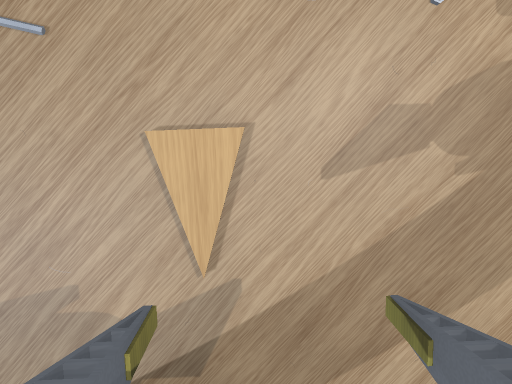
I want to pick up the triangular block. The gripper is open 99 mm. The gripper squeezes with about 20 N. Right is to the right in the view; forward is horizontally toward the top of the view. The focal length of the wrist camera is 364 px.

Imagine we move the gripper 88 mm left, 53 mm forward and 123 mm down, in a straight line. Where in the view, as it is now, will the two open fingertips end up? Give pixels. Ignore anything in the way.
(73, 172) and (208, 168)

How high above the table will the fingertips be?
30 mm

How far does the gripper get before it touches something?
All the way

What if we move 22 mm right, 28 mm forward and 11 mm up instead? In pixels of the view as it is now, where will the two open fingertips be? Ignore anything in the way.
(204, 258) and (453, 249)

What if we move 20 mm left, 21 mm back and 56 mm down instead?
(147, 306) and (314, 299)
